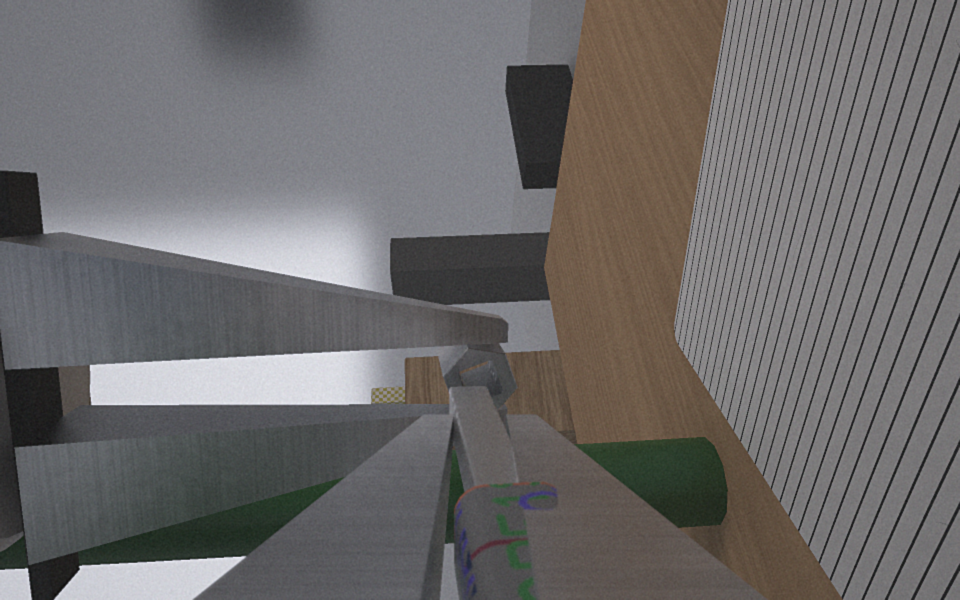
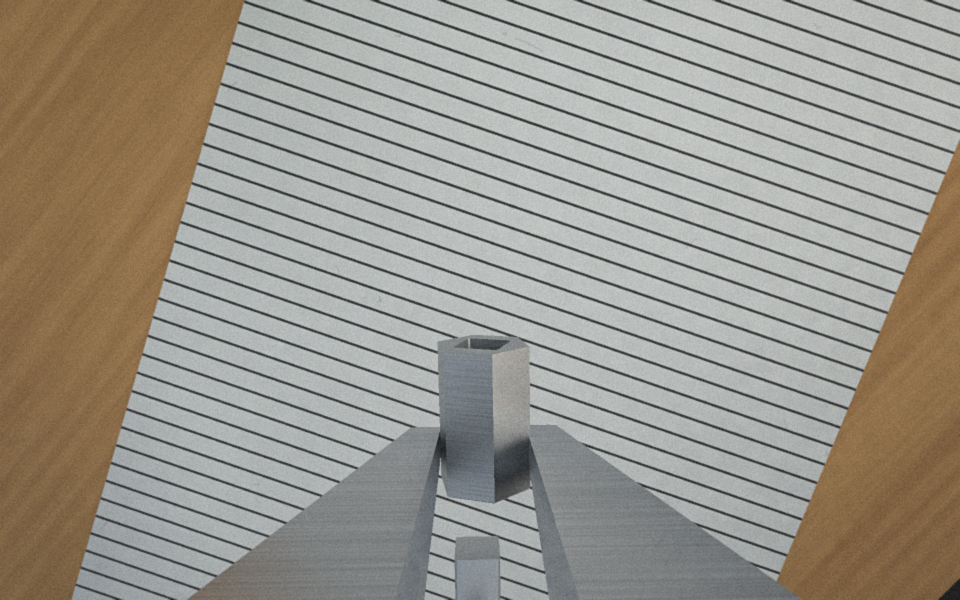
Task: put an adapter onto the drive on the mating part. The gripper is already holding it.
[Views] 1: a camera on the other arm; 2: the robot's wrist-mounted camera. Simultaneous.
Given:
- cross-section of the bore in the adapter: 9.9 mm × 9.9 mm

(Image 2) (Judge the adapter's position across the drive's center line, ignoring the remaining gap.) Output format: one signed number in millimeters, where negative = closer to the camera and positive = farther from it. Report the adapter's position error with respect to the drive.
5
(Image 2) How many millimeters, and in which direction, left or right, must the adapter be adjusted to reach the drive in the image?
2 mm, left
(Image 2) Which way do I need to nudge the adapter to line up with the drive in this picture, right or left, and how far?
Left, 2 mm
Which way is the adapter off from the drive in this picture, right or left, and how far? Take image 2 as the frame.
Right, 2 mm
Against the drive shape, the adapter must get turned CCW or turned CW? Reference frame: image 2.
CCW
